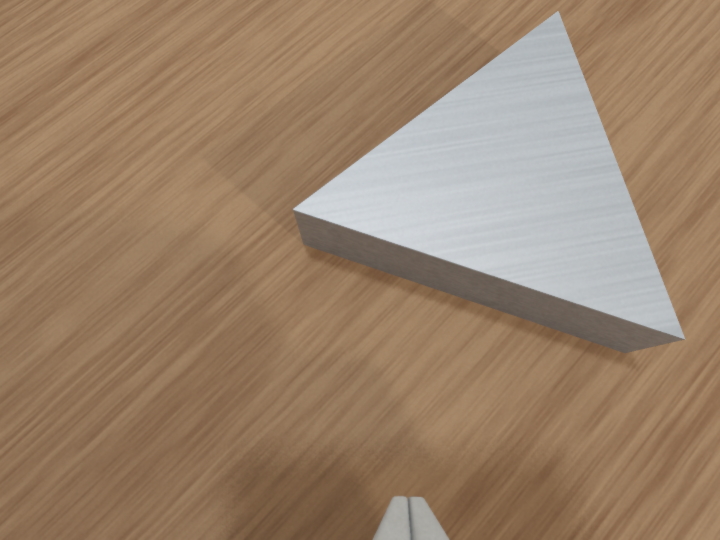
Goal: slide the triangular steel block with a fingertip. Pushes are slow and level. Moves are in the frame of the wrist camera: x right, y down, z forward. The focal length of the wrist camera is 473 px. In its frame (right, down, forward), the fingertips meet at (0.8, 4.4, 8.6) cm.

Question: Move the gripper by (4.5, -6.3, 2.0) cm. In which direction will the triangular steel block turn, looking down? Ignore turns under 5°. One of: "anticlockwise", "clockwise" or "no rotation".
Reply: anticlockwise
